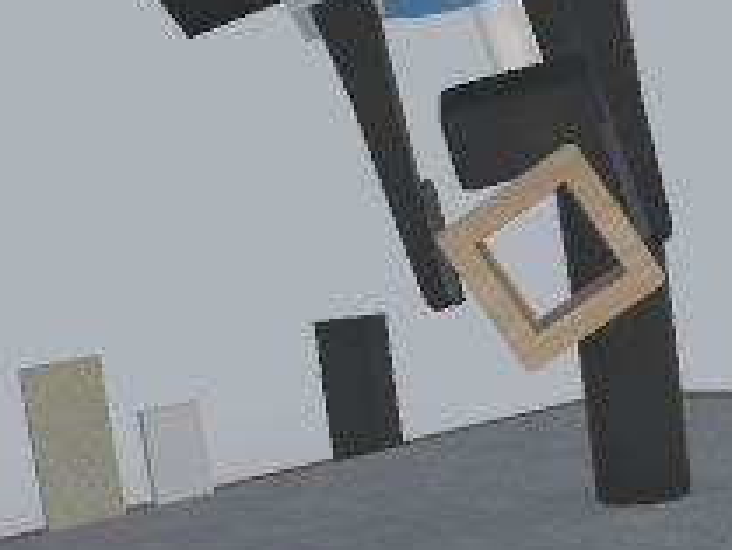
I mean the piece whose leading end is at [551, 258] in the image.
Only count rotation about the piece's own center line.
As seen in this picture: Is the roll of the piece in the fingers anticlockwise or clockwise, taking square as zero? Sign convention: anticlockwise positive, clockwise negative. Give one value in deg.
17.5
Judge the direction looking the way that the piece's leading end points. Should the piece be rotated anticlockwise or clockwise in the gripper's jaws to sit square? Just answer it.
anticlockwise
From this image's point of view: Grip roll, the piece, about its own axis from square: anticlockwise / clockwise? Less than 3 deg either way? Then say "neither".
anticlockwise
